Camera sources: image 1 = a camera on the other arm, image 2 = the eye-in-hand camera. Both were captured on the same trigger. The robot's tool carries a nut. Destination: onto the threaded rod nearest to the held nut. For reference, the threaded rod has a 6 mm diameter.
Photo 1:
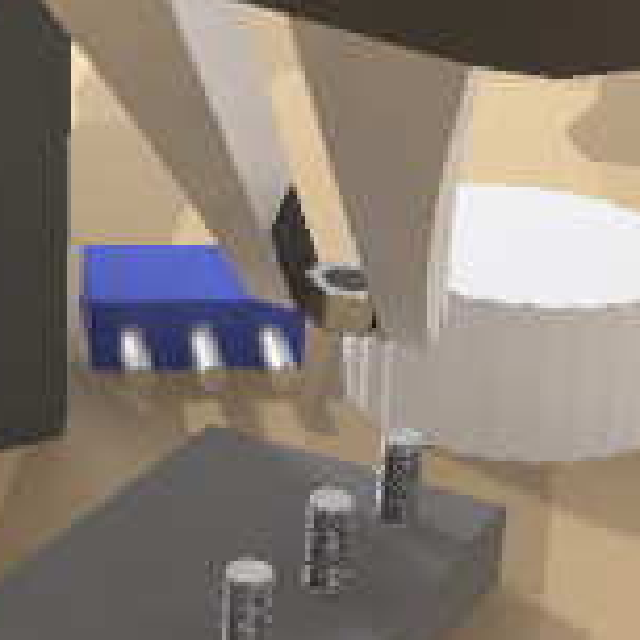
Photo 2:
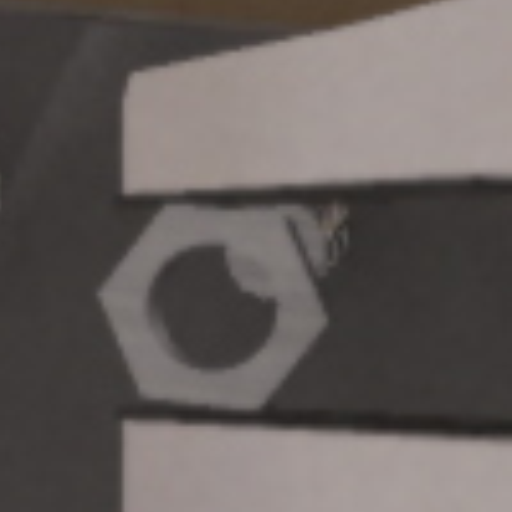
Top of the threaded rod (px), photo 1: (331, 498)
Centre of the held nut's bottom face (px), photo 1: (342, 317)
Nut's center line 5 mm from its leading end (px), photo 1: (349, 280)
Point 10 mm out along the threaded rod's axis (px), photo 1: (336, 428)
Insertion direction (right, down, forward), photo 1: [-0.07, 0.89, 0.46]
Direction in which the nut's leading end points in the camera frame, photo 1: [-0.18, 0.84, 0.51]
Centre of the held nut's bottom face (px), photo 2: (224, 307)
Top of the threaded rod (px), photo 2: (274, 250)
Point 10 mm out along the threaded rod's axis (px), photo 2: (250, 269)
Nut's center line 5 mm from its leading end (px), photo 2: (211, 307)
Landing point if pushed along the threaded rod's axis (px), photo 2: (288, 252)
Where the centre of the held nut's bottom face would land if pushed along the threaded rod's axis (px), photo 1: (328, 501)

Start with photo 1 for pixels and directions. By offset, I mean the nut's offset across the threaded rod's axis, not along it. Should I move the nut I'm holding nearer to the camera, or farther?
I should move it farther.

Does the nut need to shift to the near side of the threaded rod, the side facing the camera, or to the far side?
far

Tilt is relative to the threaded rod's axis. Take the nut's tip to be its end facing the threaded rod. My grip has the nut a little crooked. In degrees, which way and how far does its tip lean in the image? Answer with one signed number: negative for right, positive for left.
6.5°

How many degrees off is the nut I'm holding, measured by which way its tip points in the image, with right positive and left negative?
-6.5°

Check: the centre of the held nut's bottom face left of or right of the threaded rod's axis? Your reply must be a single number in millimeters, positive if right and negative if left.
-0.3

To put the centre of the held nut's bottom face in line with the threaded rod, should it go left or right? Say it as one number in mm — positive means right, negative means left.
0.3
